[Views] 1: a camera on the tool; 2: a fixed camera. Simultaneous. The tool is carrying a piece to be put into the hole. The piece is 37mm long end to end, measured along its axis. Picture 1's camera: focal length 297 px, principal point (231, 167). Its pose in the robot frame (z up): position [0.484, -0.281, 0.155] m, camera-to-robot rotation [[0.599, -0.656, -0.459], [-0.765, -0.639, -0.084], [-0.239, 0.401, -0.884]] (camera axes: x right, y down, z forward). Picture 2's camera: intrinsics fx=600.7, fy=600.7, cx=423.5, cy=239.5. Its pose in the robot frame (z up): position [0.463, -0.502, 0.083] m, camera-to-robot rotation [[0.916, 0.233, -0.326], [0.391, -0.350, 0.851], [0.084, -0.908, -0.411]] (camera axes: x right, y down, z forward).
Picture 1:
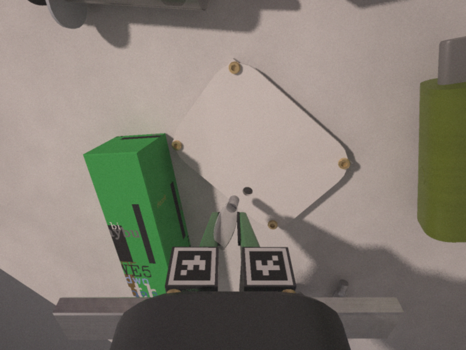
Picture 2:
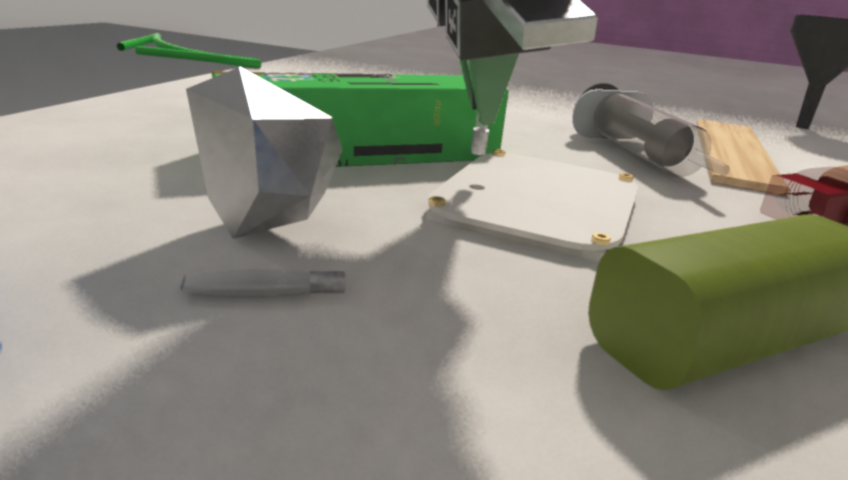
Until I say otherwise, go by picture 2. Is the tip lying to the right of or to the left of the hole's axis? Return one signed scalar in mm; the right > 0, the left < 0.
-1
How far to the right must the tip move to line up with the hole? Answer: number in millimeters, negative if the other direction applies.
+1
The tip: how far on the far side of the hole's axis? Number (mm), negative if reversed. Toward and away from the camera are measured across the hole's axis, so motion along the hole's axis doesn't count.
+5
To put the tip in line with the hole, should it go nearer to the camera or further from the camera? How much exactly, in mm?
5 mm nearer
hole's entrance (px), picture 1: (247, 191)
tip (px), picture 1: (234, 199)
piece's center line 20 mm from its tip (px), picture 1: (226, 221)
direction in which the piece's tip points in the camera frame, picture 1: [0.18, -0.40, 0.90]
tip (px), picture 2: (477, 152)
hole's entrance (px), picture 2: (477, 187)
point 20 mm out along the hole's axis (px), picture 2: (484, 130)
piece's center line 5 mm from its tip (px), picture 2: (479, 138)
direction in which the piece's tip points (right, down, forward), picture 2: [-0.10, 0.88, 0.46]
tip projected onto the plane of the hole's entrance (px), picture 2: (474, 182)
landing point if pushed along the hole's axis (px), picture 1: (239, 189)
